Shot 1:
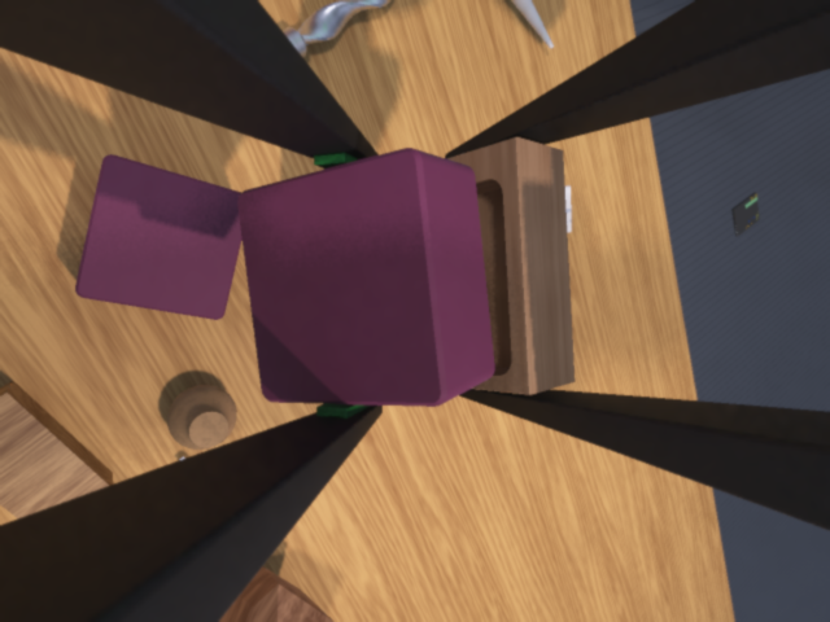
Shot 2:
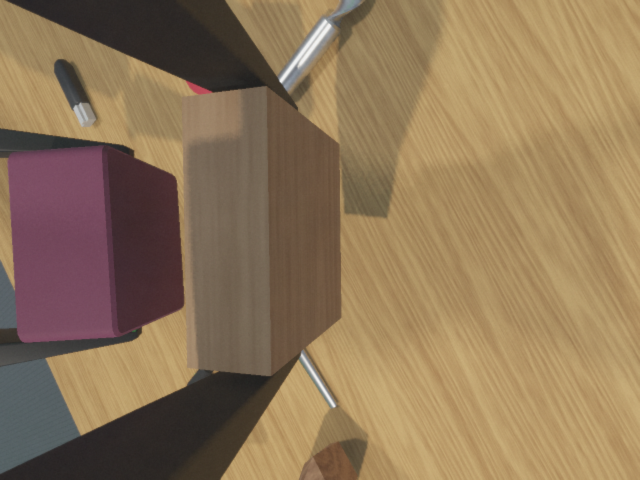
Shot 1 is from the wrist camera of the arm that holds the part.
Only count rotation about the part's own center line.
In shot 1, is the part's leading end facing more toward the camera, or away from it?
Away
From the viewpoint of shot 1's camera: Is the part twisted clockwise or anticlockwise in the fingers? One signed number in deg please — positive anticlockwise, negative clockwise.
5.1
